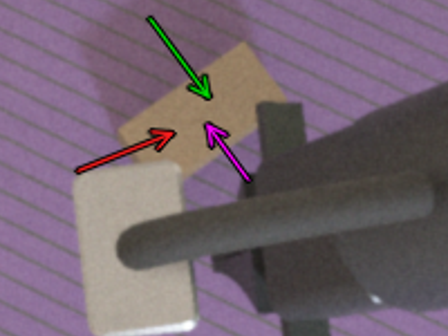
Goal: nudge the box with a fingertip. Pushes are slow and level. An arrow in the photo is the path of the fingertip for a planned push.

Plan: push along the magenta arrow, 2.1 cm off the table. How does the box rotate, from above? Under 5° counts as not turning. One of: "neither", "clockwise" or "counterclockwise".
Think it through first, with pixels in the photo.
The push goes from (248, 179) to (208, 125).
In the photo, it goes mostly up.
The center of mass is at (200, 120). Projected to the push's height, it's at (202, 116).
The push's line passes through the center of mass.
Pushing up, through the center of mass, slides it with almost no turn.
Answer: neither
